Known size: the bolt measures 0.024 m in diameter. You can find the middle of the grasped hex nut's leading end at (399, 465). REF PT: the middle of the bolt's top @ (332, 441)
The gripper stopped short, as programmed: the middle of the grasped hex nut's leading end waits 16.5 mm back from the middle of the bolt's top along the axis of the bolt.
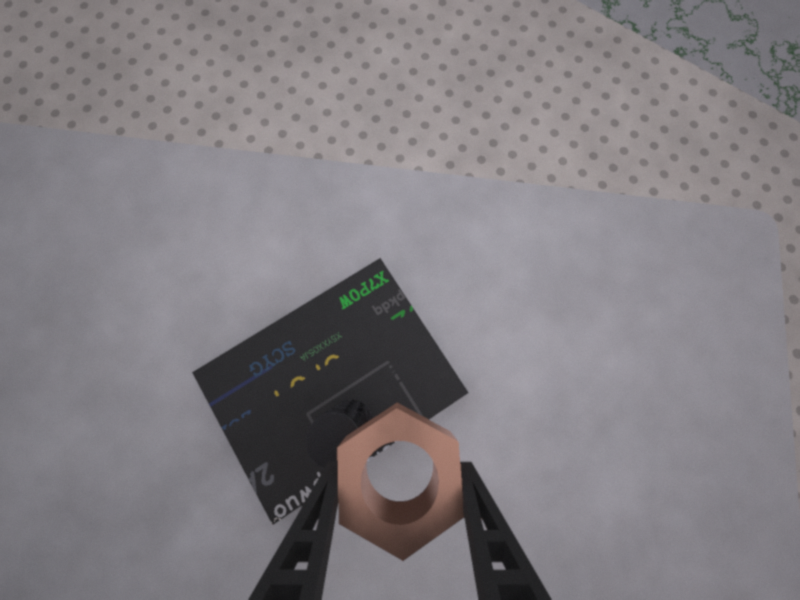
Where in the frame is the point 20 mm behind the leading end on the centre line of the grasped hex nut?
(399, 481)

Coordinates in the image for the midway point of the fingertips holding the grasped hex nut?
(399, 468)

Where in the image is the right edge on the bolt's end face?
(359, 441)

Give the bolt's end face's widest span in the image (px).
56 px

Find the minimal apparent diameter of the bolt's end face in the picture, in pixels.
52 px

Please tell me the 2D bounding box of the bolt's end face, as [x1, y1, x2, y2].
[306, 413, 359, 469]

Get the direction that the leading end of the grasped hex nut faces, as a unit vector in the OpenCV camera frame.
[0.00, 0.18, 0.98]

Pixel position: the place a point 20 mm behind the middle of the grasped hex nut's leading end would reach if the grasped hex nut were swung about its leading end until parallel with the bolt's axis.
(400, 481)

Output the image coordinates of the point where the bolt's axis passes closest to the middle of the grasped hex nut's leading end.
(325, 449)

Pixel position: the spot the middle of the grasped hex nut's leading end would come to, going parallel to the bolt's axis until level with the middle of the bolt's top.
(399, 454)

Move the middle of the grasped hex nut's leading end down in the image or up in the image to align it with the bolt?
Up

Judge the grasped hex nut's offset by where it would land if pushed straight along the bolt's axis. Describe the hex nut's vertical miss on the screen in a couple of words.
Too far down

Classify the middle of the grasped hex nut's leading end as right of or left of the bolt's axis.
Right

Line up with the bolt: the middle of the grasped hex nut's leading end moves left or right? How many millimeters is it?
Left, 27.5 mm
